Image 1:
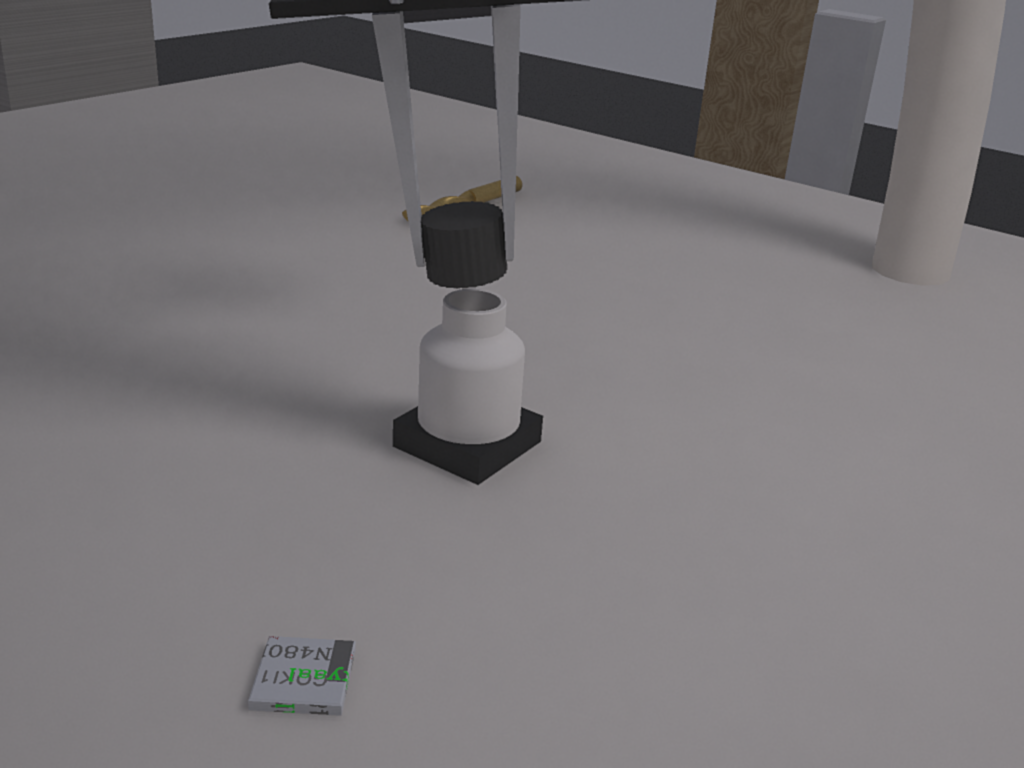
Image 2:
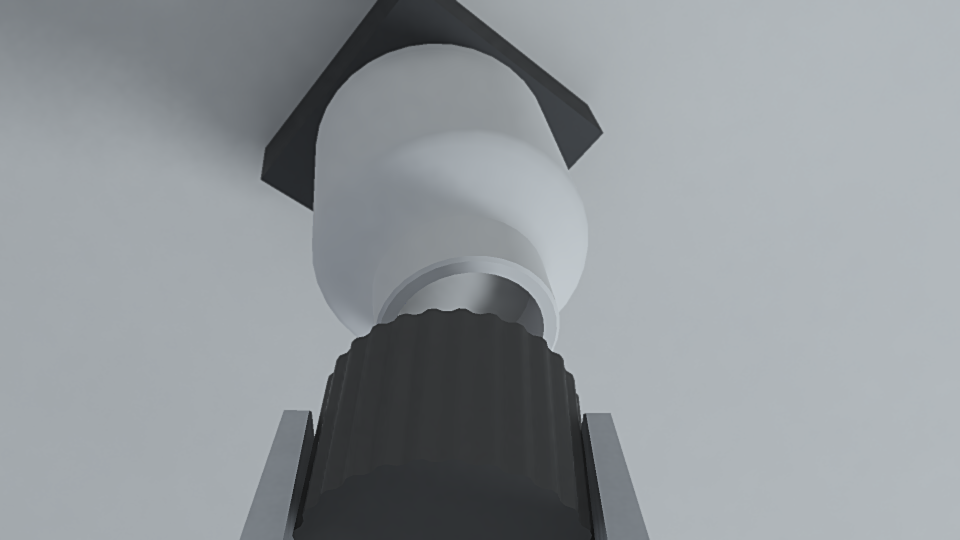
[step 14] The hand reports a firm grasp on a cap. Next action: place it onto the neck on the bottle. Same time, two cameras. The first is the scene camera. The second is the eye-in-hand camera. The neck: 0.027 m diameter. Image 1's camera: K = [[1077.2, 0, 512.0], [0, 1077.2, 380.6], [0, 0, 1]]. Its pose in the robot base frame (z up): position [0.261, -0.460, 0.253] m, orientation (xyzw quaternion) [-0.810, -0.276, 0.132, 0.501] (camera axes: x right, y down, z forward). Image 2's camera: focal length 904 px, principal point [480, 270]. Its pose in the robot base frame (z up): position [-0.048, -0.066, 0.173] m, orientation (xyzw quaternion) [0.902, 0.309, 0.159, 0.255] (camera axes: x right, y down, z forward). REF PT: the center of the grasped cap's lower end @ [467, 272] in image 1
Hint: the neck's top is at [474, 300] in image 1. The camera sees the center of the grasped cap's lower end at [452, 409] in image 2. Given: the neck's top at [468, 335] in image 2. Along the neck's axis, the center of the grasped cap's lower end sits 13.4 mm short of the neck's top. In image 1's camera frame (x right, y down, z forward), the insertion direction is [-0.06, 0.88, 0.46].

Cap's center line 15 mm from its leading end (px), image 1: [463, 238]
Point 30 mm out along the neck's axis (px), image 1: [478, 233]
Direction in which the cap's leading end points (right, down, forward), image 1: [0.08, 0.87, 0.48]
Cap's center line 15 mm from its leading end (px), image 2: [447, 496]
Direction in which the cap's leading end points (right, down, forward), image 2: [0.01, -0.57, 0.82]
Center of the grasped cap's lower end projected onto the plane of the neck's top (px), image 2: [442, 345]
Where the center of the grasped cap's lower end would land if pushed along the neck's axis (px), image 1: [465, 301]
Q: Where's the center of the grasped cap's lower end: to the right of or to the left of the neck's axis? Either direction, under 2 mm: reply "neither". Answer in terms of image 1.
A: Left
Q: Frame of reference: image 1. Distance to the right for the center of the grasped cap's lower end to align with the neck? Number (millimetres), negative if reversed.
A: 3.7
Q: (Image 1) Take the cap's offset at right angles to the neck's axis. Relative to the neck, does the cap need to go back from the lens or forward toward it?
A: Back from the lens, 1.7 mm.
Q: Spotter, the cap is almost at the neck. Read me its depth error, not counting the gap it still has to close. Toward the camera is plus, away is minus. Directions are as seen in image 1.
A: +1.7 mm
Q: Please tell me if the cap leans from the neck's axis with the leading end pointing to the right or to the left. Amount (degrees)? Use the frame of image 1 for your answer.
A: 8° right
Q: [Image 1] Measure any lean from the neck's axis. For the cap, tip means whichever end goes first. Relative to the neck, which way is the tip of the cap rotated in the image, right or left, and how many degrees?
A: Right, 8 degrees
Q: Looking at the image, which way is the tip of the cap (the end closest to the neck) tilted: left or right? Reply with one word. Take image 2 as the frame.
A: right
